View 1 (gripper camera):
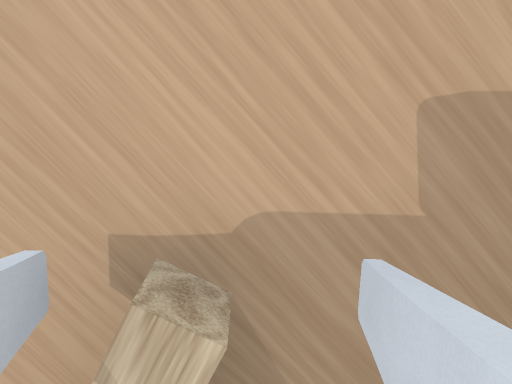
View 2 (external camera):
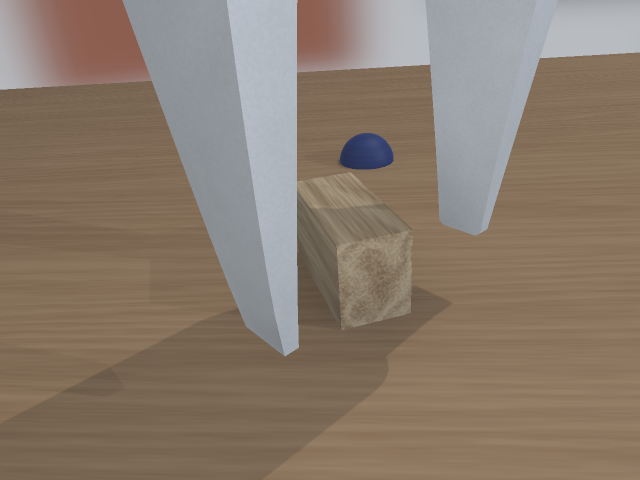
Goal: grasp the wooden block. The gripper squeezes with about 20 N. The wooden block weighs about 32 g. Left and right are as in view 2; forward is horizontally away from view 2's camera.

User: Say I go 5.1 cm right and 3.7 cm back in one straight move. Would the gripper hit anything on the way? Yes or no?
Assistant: No
